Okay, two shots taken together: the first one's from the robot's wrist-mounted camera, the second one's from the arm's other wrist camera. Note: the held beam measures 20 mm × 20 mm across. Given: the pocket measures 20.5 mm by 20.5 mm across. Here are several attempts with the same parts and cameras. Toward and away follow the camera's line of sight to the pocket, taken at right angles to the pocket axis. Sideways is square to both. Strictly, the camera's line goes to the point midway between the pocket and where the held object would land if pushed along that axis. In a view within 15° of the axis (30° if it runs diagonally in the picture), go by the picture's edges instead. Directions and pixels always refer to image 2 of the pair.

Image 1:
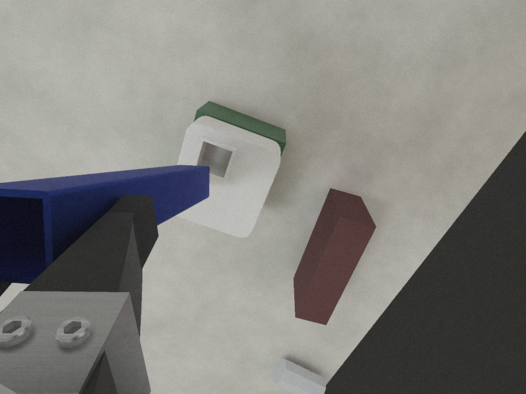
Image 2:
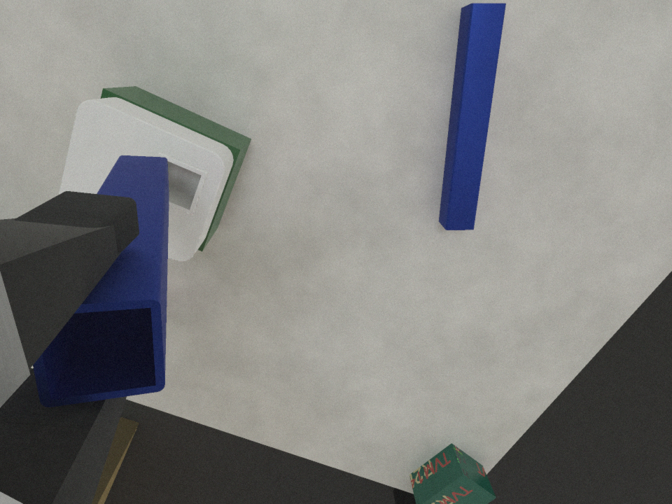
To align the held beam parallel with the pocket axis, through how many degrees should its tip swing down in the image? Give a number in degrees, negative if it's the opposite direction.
0

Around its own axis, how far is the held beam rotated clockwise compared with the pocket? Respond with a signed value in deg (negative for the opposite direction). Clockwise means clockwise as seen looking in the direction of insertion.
-19

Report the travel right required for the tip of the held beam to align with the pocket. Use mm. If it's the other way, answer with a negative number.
5.5
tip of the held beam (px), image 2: (144, 178)
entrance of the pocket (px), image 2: (176, 185)

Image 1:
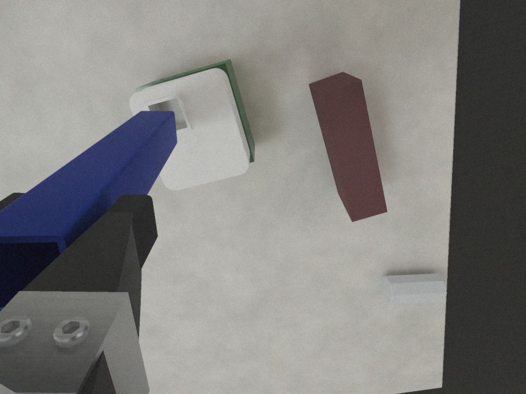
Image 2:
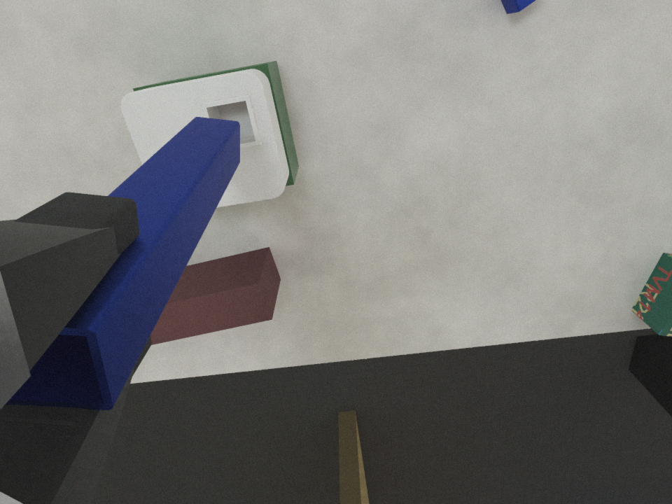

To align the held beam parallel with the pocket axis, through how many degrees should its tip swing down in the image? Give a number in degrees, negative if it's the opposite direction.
4

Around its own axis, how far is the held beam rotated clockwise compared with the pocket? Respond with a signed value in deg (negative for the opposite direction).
16
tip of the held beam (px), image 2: (217, 141)
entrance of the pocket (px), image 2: (231, 124)

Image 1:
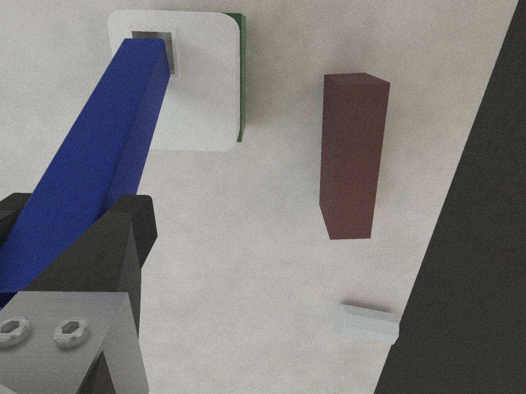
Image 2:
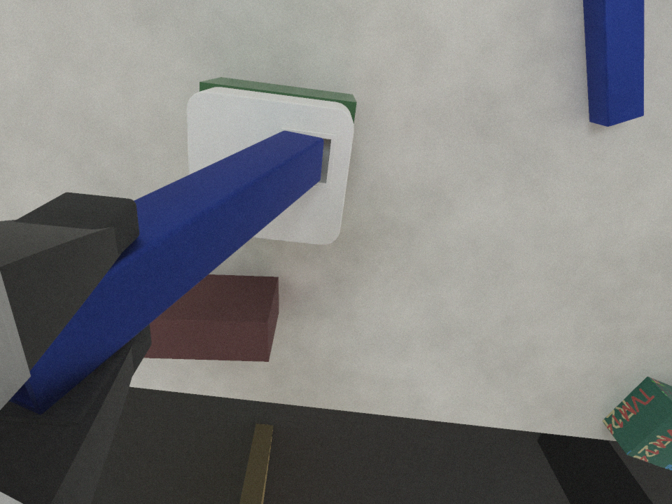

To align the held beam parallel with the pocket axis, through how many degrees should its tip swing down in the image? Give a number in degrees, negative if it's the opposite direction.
2

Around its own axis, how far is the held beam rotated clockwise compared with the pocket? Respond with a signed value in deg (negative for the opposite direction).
0

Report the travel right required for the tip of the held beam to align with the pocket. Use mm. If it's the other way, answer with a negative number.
2.0
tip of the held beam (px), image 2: (301, 156)
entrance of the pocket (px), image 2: (306, 159)

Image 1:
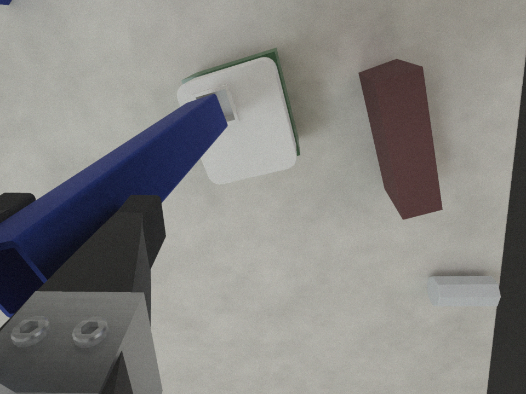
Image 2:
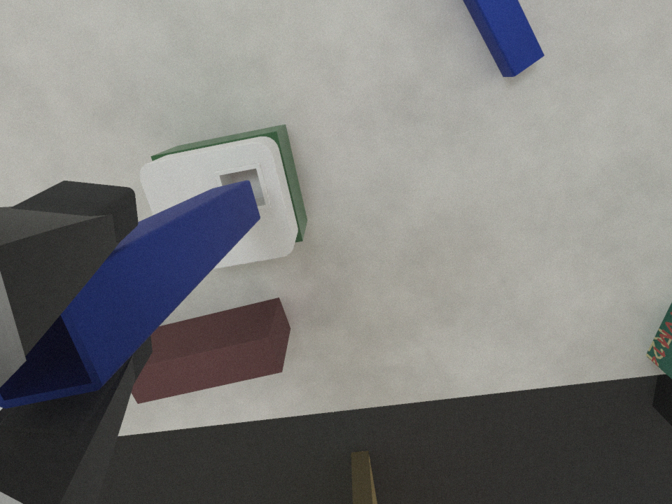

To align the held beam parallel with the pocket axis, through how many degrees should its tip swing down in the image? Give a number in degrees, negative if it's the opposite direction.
-6

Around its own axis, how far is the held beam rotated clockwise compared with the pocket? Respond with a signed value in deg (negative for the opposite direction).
-2

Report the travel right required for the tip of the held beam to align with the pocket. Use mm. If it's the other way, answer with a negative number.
-2.2
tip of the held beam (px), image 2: (235, 204)
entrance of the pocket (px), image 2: (242, 190)

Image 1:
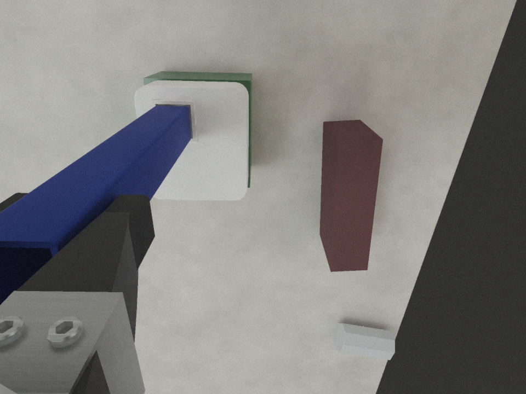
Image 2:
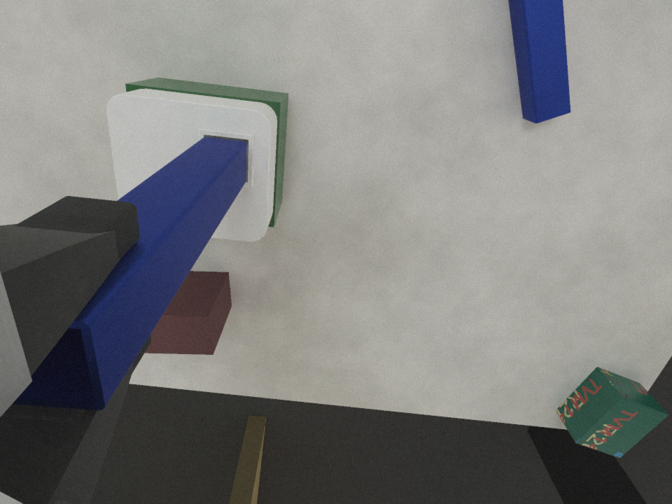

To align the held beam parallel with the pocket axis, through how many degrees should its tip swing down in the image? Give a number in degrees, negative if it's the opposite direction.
0

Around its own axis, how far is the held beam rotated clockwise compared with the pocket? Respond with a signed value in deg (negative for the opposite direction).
0

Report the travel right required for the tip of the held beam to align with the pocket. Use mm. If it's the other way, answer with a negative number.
0.0
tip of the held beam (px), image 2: (224, 160)
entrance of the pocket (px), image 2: (226, 159)

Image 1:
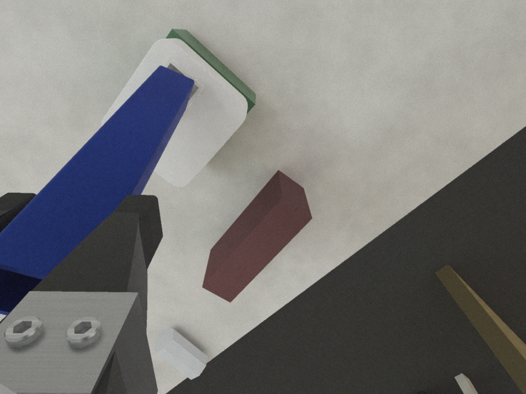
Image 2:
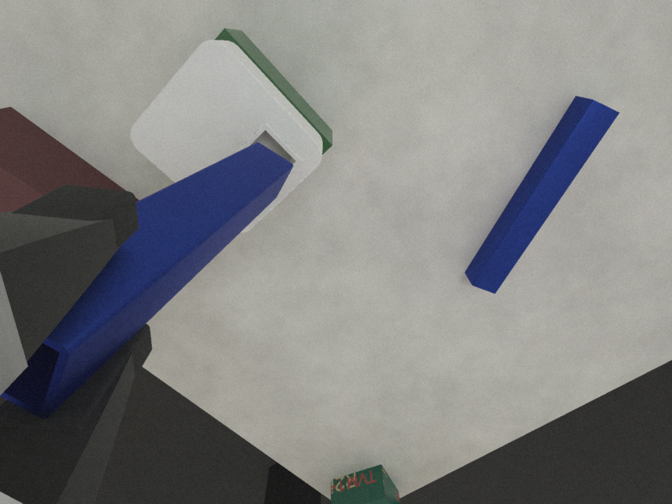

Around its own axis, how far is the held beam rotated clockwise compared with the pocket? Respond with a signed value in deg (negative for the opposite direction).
-17

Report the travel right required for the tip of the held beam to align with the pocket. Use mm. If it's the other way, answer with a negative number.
-2.3
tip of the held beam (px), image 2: (266, 171)
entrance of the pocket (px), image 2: (266, 160)
